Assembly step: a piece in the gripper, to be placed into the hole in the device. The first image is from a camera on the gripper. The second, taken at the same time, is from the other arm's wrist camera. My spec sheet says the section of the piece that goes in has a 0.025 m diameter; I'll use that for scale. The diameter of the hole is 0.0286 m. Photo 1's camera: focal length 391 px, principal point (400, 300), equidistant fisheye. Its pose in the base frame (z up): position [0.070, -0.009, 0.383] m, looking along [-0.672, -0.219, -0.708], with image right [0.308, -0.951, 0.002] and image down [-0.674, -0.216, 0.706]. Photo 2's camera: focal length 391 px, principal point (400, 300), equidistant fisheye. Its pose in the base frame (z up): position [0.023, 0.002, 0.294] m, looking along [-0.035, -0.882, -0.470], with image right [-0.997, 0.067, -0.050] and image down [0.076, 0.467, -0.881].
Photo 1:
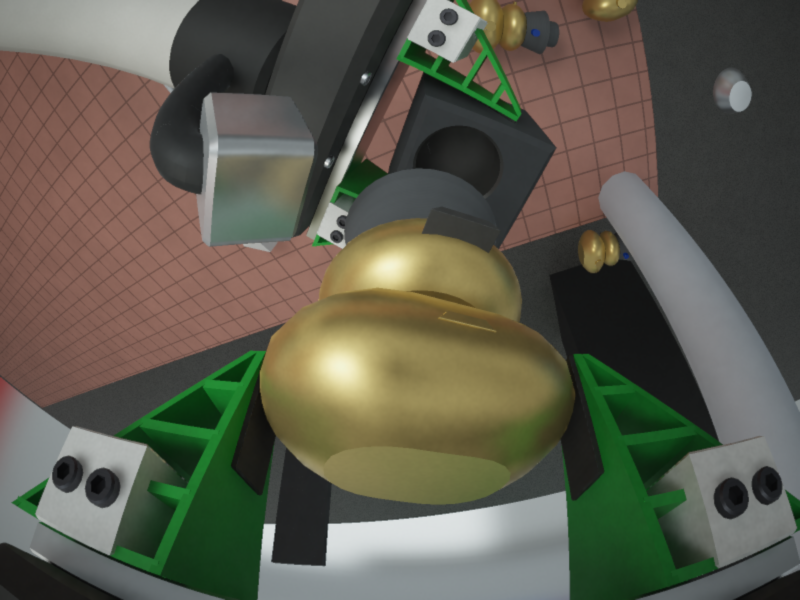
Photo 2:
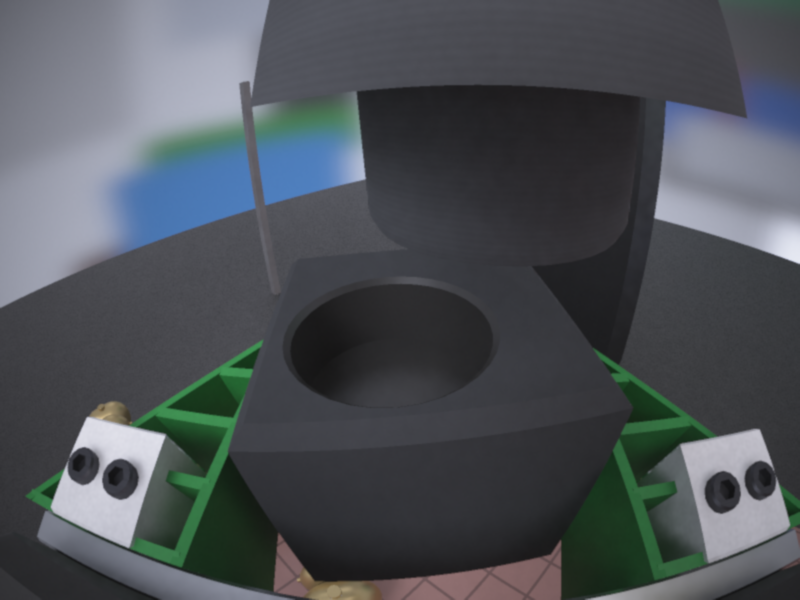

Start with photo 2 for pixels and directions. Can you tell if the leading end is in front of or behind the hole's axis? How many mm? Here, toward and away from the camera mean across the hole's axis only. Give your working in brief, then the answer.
Photo 2: leading end at (498, 211), hole at (390, 327)
Photo 1: leading end at (420, 216), hole at (458, 168)
Let g be the gap along the axis, d the offset away from photo 2's camera, and s the offset to the right in photo 2
s ≈ 12.6 mm
In photo 2 it looks 10.3 mm out along the axis: 0.82 g + 0.57 d - 0.08 s = 10.3
In photo 1 it looks -14.0 mm across the axis (right is positive): 0.76 d - 0.65 s = -14.0
Solving: g = 19.1 mm, d = -7.6 mm
Answer: In front, 7.6 mm

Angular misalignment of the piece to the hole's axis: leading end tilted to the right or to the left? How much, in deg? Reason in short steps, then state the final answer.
Leading end at (498, 211)
10 mm back along its center line: (498, 109)
If it were straight, that would be at (500, 109)
The difference has a component of 1.9 px to the left
At about 10.82 px/mm, that's 1.9 / 10.82 = 0.2 mm
Its back end leans asin(0.2 / 10) = 1° that way, so its leading end points to the right
Answer: Right, 1°

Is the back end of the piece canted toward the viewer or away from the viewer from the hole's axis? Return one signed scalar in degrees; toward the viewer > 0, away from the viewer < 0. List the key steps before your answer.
If it were straight, the piece would be seen about 72° from end-on
It's seen about 71° from end-on
Its back end leans 72 - 71 = 1° toward the viewer, so its leading end points away from the viewer
Answer: 1
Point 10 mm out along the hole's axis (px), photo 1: (461, 181)
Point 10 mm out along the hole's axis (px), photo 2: (384, 262)
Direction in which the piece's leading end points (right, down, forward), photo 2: [0.07, 0.85, 0.52]
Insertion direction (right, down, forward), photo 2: [0.06, 0.85, 0.52]
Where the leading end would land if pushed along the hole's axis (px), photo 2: (487, 362)
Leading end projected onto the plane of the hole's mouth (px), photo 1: (420, 188)
